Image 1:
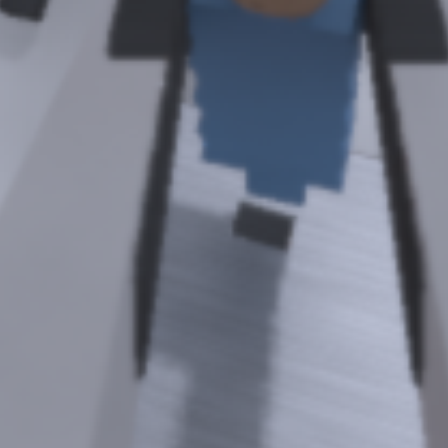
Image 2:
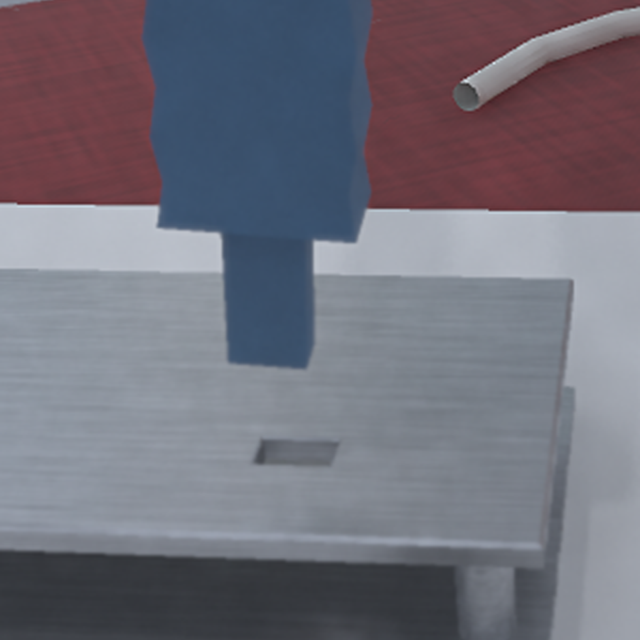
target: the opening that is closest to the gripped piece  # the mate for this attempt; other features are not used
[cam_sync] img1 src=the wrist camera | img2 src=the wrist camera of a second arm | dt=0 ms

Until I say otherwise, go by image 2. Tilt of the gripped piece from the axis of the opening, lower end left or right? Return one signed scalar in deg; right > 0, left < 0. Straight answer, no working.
-4
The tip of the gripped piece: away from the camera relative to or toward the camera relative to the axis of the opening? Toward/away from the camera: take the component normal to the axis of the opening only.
Toward
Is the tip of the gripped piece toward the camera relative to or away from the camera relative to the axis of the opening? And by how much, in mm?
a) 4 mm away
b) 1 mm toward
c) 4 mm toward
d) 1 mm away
b
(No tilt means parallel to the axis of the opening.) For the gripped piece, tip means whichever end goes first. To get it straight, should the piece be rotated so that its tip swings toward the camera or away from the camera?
Toward the camera
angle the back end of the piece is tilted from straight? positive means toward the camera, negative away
+3°
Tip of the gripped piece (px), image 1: (278, 186)
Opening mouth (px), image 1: (263, 225)
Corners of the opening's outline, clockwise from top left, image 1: (240, 200), (294, 217), (287, 250), (231, 233)
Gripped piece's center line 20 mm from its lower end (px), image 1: (278, 112)
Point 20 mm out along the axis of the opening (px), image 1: (276, 169)
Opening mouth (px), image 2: (295, 451)
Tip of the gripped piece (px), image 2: (271, 355)
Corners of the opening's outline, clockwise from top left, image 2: (262, 437), (338, 439), (329, 465), (252, 463)
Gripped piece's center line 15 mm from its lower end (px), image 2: (266, 193)
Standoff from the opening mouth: 11 mm
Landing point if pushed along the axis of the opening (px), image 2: (285, 460)
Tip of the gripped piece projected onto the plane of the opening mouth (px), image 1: (271, 214)
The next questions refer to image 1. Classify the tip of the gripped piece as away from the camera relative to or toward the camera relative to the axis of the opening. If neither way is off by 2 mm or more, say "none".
none
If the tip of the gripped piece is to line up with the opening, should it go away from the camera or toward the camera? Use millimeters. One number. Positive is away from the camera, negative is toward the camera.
-1
